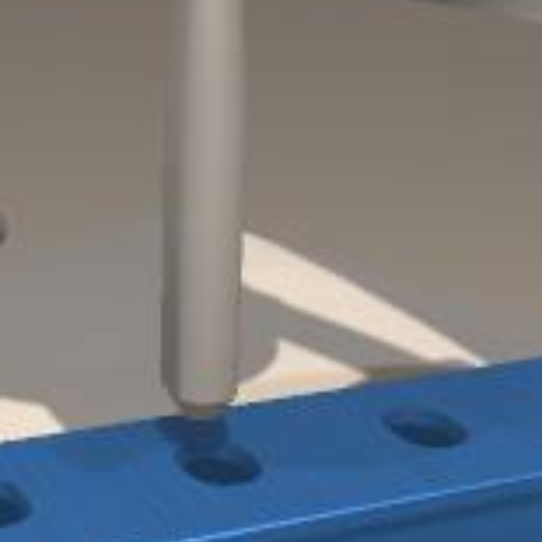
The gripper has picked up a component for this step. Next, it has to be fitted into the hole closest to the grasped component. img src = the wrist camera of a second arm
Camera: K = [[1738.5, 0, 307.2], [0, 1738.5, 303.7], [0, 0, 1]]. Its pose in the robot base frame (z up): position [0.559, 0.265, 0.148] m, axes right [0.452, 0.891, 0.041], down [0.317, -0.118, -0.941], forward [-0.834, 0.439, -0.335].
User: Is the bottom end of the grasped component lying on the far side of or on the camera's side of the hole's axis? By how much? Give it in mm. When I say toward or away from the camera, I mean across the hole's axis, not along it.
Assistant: far side, 6.8 mm

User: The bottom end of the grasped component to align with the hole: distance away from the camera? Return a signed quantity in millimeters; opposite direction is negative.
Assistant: -6.8

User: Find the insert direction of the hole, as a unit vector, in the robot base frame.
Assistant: [0.00, 0.00, -1.00]
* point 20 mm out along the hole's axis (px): x=221, y=340
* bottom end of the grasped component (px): x=198, y=408
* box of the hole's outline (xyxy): [173, 440, 262, 485]
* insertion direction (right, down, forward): [-0.04, 0.94, 0.34]
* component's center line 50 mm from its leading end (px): x=205, y=92

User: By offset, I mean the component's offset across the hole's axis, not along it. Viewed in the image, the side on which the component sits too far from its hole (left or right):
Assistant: Left

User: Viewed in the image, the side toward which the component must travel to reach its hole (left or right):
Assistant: Right
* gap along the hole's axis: 6.0 mm

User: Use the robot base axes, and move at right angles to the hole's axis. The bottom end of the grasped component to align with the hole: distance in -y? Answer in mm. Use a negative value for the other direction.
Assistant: -0.1
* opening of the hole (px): x=218, y=462

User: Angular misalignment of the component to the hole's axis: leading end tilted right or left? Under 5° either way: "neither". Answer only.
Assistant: neither

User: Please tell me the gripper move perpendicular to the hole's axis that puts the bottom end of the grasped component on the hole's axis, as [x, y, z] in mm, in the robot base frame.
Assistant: [7.5, 0.1, 0.0]
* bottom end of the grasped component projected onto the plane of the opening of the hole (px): x=197, y=443
